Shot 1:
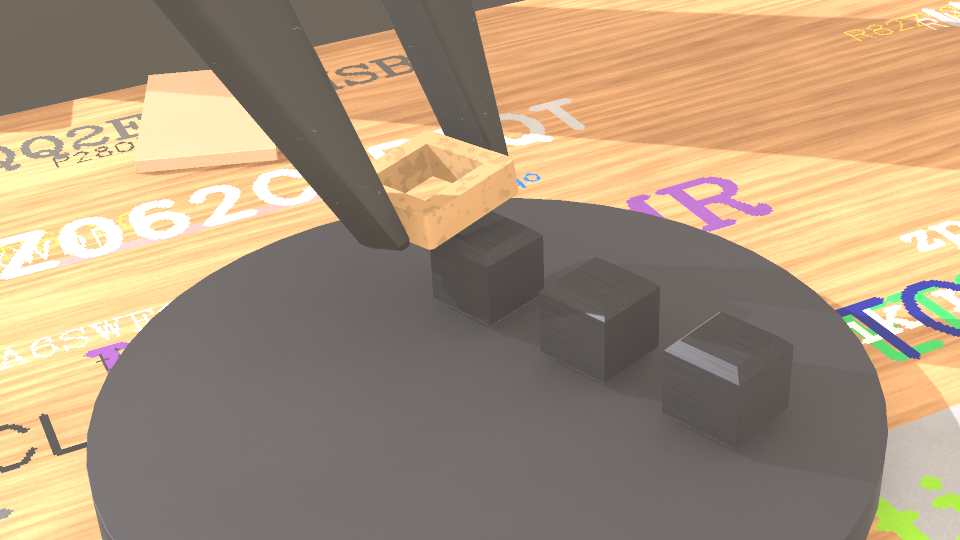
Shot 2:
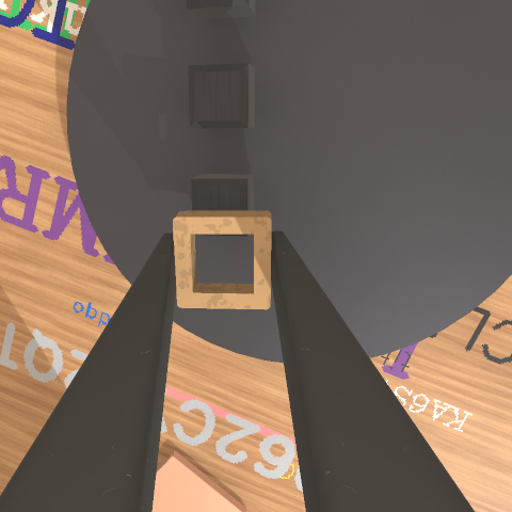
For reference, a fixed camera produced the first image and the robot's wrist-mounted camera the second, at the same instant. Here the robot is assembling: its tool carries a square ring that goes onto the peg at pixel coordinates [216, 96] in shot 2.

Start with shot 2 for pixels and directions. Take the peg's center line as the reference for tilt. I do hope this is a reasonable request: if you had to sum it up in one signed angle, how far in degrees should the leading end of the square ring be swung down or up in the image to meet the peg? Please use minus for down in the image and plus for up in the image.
-3°

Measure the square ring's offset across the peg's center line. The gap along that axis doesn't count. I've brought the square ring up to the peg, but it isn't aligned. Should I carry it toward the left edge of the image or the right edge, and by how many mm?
The left edge, 2.8 mm

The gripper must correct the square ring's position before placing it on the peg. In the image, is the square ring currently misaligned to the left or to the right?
To the right

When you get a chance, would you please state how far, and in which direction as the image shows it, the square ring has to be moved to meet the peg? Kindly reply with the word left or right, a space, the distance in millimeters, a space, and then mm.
left 2.8 mm

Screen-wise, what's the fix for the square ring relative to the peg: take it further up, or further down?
Take it further up on the screen.

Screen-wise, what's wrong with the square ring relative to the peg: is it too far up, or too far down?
It's too far down on the screen.

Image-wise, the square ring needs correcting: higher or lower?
Higher

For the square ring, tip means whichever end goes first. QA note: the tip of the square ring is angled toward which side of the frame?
Left

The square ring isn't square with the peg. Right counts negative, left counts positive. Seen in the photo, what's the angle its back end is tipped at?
-5°

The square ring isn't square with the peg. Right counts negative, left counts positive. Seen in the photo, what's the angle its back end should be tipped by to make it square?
5°
